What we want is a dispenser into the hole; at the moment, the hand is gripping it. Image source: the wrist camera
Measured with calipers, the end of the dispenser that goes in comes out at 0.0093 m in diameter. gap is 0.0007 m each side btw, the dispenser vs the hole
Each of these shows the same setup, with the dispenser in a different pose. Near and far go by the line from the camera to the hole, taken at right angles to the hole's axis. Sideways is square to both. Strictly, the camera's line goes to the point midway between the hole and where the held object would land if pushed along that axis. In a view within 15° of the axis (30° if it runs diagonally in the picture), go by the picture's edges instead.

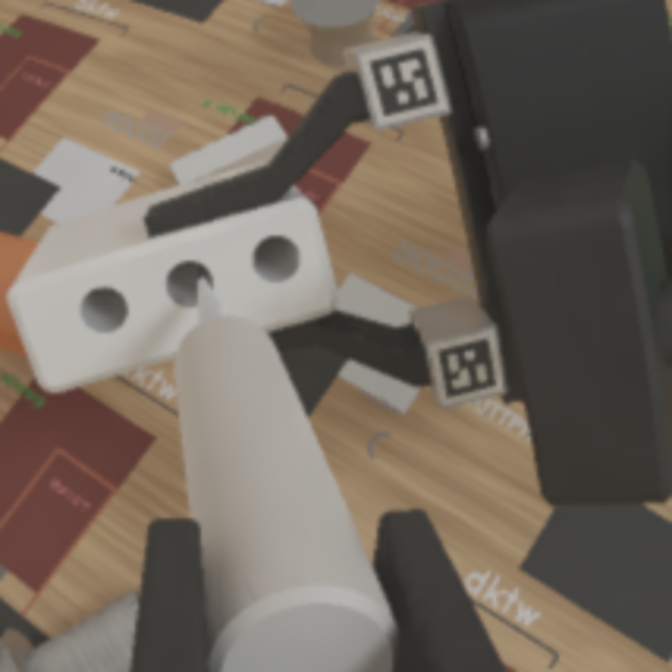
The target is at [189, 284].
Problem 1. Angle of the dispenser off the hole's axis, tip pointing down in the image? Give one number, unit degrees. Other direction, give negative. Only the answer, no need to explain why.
0

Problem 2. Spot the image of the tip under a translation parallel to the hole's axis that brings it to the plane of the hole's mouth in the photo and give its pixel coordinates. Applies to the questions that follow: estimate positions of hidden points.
[201, 280]

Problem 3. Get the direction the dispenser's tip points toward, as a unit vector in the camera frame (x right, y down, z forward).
[0.01, -0.37, 0.93]

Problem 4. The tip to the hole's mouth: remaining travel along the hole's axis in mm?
Unclear from nearly end-on: roughly 0 to 12 mm. A look from the side would settle it.

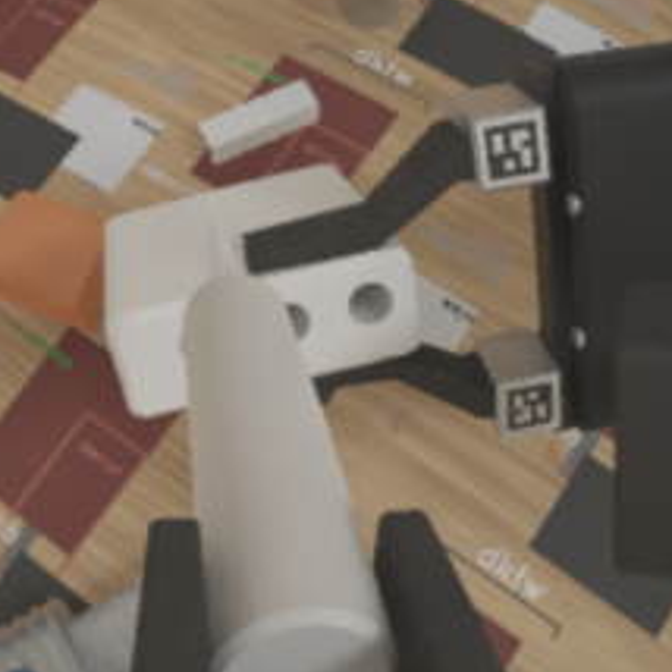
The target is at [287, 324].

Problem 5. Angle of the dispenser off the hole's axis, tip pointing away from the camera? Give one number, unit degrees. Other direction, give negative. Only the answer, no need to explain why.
+3

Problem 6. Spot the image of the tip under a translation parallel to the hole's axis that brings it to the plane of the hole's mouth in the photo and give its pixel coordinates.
[213, 222]

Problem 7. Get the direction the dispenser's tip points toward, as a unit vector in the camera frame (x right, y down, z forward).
[0.03, -0.48, 0.88]

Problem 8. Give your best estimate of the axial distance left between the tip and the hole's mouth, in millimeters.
0

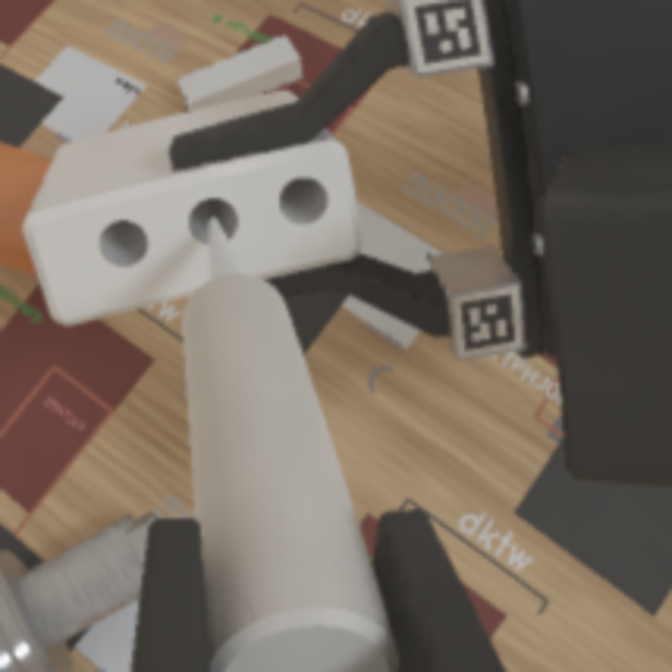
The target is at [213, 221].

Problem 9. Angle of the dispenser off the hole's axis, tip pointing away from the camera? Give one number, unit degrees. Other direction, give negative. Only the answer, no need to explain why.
0

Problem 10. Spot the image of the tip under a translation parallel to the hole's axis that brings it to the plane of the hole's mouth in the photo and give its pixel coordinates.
[213, 221]

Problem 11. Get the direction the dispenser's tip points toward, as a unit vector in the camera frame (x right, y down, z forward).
[0.03, -0.48, 0.88]

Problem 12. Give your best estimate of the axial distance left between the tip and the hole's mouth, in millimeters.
0

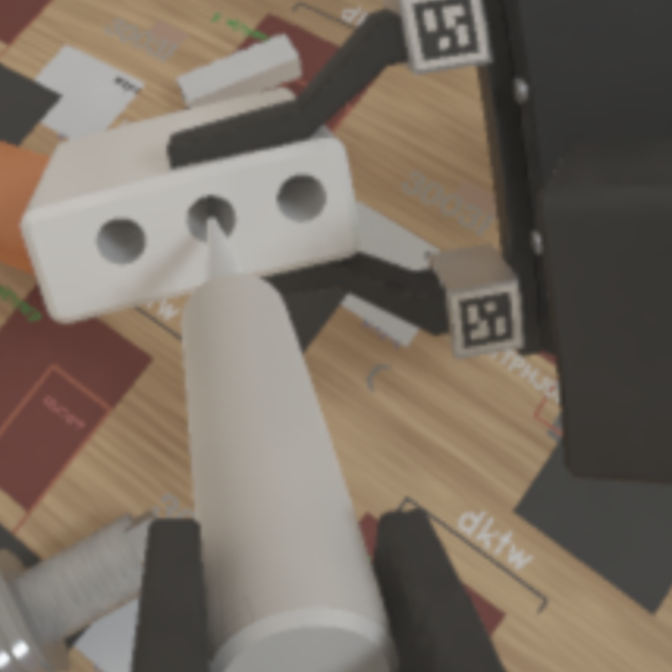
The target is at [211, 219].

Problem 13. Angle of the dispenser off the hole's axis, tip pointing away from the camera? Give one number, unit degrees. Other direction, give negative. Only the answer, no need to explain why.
0

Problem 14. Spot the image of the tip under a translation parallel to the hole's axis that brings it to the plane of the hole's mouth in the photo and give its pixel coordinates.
[212, 221]

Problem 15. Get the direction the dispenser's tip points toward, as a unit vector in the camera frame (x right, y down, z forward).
[0.03, -0.48, 0.88]

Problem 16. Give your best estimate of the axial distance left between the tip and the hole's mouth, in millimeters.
0

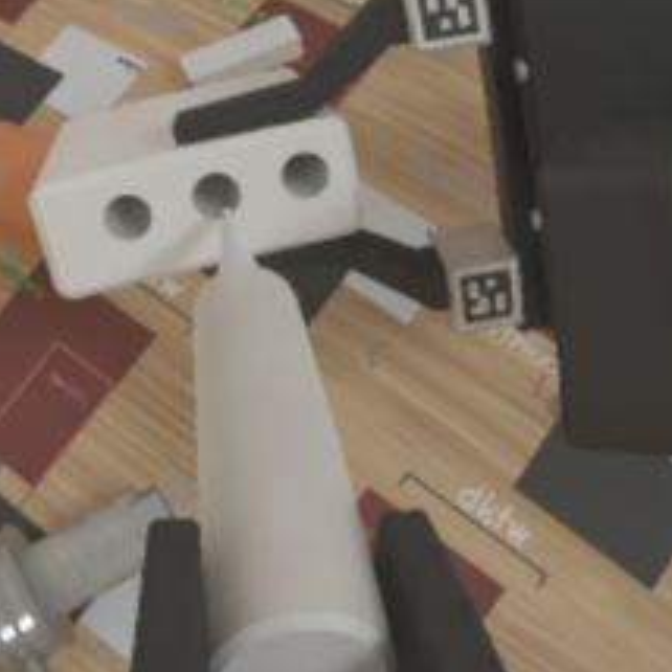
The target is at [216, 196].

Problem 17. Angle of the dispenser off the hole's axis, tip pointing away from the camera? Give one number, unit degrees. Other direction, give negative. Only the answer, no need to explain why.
0

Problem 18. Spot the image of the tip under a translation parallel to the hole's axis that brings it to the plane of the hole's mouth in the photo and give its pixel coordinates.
[225, 205]

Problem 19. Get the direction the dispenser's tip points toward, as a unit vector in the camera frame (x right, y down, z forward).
[0.05, -0.49, 0.87]

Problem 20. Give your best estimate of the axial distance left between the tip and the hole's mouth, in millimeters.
5

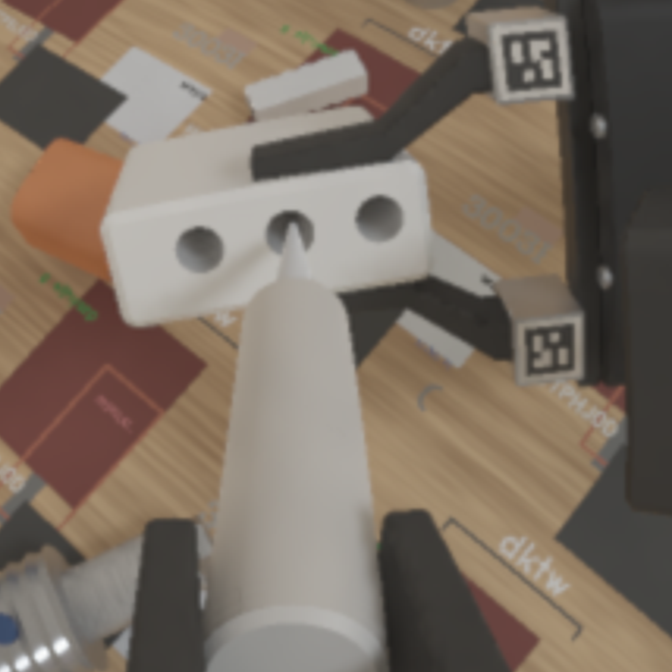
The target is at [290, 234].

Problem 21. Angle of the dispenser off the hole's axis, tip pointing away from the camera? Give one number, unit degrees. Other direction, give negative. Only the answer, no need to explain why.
+2

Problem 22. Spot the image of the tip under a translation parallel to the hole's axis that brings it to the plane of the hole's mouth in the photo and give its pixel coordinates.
[292, 225]

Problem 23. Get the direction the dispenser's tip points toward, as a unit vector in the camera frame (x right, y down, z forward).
[0.17, -0.47, 0.87]

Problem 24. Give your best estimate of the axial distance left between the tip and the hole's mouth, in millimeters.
1

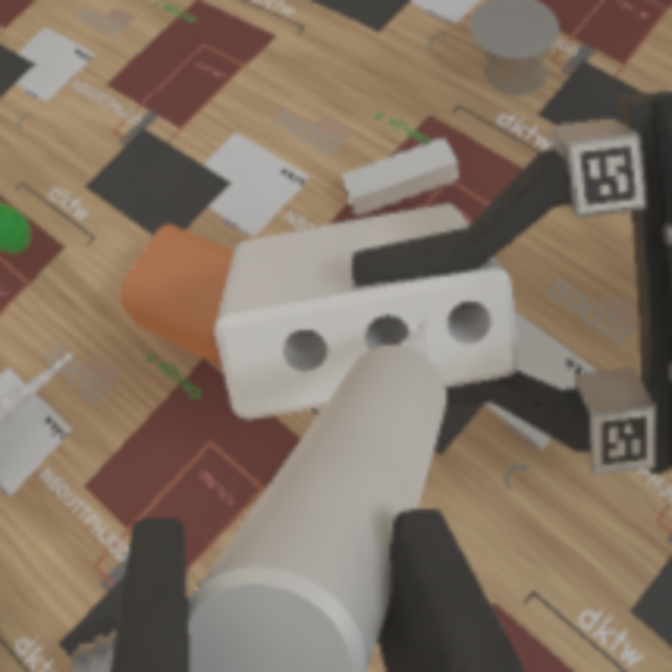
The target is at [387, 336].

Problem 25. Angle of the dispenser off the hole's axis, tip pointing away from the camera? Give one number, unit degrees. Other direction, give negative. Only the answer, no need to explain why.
+11

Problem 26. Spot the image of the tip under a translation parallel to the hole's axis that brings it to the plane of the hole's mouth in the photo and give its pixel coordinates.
[418, 301]

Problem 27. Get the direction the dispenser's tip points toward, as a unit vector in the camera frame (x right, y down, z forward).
[0.41, -0.30, 0.86]

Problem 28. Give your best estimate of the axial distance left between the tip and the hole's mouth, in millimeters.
14
